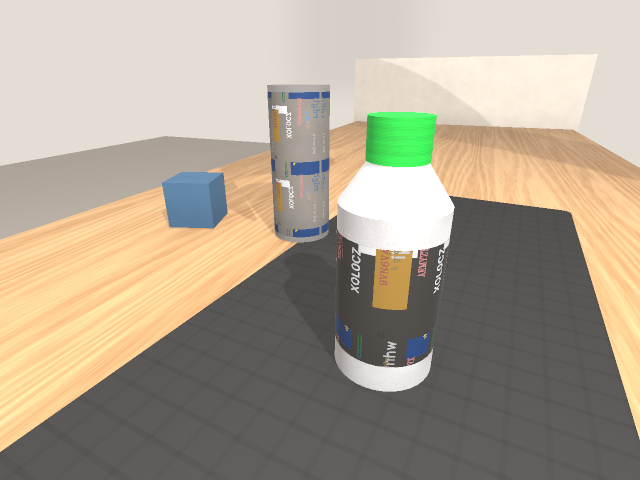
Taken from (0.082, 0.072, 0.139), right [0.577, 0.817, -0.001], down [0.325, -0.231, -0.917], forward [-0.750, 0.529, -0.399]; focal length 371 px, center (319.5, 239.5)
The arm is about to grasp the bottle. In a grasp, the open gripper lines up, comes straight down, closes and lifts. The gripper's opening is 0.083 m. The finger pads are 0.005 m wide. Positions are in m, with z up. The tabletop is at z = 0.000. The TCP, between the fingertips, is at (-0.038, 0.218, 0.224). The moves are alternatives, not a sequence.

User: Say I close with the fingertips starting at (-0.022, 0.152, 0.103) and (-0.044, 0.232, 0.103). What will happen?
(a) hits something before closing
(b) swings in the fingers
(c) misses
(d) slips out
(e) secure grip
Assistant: e

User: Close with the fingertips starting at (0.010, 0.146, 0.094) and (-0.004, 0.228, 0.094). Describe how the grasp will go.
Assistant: The fingers miss it, and close on air.

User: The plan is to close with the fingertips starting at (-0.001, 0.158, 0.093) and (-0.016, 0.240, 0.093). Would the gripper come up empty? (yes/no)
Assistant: yes

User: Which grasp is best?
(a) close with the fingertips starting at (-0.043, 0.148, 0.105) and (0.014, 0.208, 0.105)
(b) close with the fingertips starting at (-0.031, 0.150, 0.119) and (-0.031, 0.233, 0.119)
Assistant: (b)

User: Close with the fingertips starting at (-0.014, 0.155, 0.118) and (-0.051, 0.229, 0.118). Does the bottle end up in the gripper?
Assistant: Yes

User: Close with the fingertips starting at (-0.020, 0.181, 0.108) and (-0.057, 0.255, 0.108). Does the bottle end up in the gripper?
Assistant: No.

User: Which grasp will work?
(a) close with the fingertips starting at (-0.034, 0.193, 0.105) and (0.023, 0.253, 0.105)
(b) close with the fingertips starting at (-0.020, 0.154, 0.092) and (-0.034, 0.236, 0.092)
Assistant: (b)

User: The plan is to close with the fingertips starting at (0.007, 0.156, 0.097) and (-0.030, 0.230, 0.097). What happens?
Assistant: It slips out as the fingers close.
